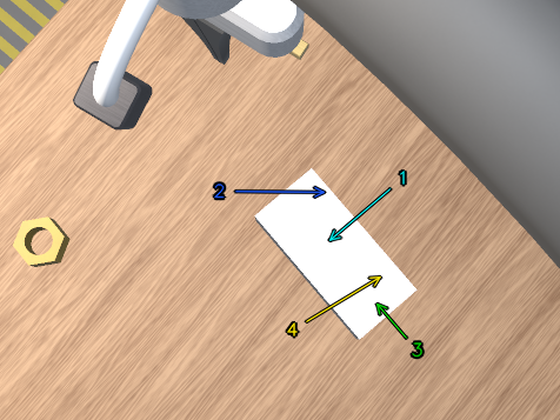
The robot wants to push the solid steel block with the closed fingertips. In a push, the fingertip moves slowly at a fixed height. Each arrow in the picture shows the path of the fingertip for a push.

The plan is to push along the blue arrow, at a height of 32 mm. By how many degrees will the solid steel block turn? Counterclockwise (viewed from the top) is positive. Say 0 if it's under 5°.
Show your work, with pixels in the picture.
The push goes from (235, 191) to (323, 192).
In the picture, it goes mostly right.
The center of mass is at (334, 254).
The push's line passes above the center of mass.
Pushing right, above the center of mass, turns it clockwise.
Answer: -20
